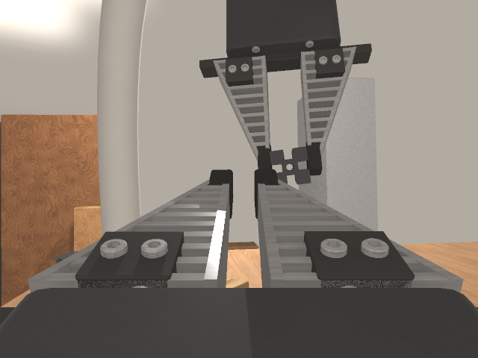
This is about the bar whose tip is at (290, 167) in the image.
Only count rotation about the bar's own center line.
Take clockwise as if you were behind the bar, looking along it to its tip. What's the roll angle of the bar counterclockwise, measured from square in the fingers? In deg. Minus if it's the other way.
-4

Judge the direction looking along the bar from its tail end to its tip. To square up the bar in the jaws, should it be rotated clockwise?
No
